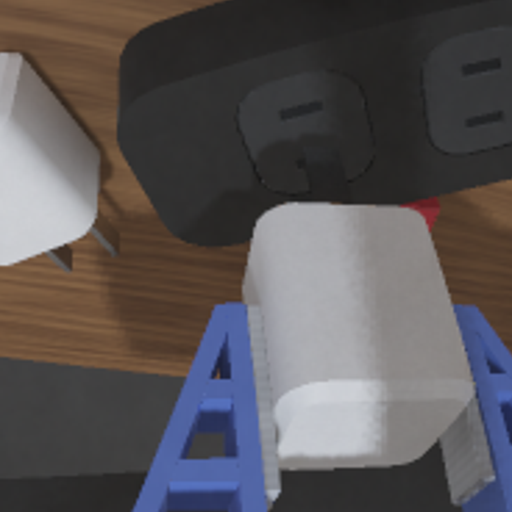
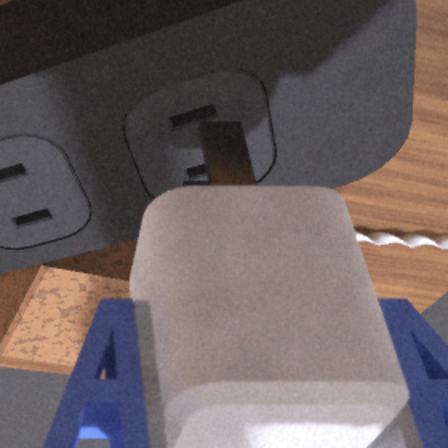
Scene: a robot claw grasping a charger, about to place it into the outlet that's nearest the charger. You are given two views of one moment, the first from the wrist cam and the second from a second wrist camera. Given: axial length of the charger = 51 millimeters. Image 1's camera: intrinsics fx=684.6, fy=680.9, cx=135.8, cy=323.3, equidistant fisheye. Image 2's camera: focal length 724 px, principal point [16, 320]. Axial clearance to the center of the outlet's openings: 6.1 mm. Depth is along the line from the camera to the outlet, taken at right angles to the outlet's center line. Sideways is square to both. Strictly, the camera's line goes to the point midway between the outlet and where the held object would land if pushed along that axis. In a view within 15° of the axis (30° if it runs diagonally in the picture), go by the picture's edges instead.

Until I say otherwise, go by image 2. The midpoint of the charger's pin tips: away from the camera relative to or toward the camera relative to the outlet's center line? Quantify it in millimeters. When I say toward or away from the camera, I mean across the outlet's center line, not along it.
toward, 3.5 mm

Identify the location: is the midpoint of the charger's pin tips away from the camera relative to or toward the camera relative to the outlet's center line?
toward

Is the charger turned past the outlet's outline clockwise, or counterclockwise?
clockwise

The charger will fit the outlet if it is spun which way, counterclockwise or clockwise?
counterclockwise

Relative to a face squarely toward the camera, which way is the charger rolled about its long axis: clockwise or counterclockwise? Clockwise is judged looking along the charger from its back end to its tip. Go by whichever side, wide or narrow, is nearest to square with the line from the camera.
clockwise

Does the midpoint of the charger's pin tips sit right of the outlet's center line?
yes

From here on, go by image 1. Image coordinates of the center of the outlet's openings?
[308, 137]

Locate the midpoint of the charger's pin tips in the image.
[312, 174]

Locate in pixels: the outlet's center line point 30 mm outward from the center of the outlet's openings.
[340, 267]

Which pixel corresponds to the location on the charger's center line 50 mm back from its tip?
[364, 433]

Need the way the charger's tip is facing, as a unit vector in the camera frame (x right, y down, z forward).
[0.00, -0.83, 0.55]

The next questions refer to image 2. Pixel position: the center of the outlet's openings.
[201, 144]

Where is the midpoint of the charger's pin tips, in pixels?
[209, 154]

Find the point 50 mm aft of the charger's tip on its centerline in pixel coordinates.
[269, 441]

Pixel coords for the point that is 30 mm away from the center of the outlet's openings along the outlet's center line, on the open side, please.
[229, 286]

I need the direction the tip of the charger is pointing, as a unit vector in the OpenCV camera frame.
[0.00, -0.83, 0.55]

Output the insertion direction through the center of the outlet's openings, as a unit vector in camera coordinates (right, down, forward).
[0.00, -0.83, 0.55]

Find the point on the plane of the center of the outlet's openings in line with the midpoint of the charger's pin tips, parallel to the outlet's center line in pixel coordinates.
[204, 128]

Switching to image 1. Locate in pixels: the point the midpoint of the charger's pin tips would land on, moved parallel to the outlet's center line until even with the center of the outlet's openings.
[306, 152]
